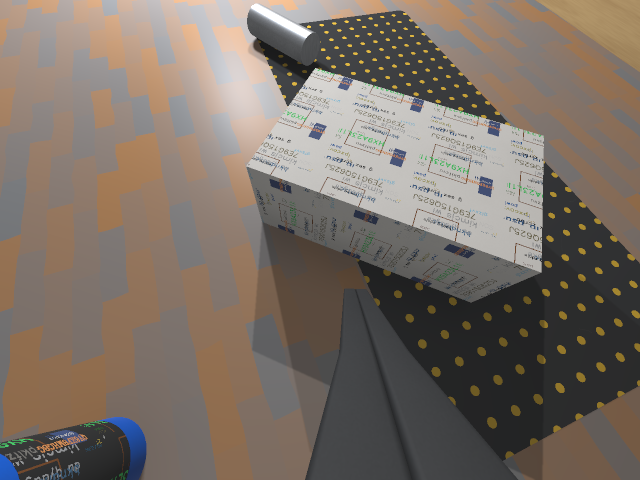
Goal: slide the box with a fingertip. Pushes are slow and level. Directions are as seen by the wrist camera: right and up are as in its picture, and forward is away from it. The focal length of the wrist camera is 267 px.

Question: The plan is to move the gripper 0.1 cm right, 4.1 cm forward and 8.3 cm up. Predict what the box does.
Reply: It slides, and turns clockwise by about 25° (seen from above).

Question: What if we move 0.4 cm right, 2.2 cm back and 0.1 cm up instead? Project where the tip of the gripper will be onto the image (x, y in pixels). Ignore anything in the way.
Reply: [371, 301]

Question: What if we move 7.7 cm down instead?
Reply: [354, 446]
